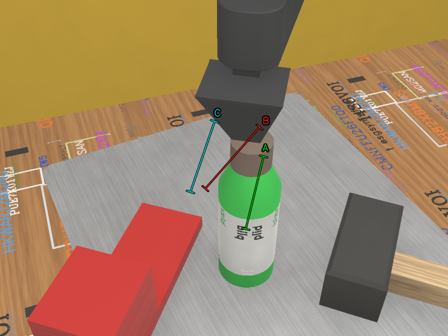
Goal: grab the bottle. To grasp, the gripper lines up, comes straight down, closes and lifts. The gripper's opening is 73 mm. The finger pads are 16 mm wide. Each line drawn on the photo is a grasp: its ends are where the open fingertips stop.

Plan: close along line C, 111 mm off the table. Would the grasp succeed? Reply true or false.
false
